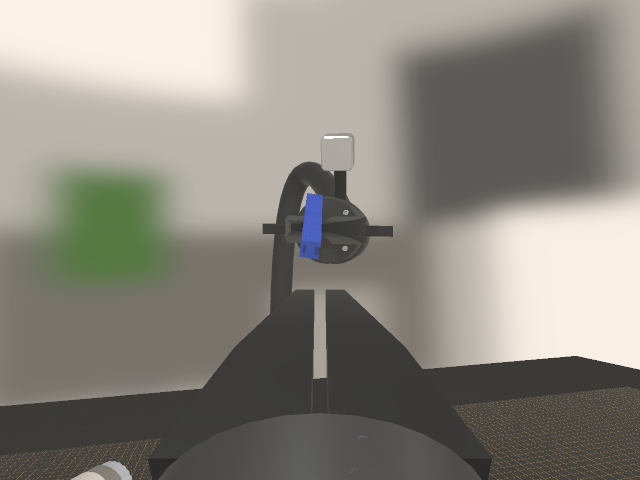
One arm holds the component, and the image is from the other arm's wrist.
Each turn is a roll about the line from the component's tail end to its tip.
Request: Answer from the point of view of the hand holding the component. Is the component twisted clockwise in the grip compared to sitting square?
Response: No

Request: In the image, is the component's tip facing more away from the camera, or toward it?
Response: Toward

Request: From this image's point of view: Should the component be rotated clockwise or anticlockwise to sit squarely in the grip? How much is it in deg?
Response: Anticlockwise, 12°

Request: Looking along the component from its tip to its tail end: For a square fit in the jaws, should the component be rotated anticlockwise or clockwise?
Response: Anticlockwise

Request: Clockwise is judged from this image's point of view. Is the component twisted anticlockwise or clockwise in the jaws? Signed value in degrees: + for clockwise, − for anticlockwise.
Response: 12
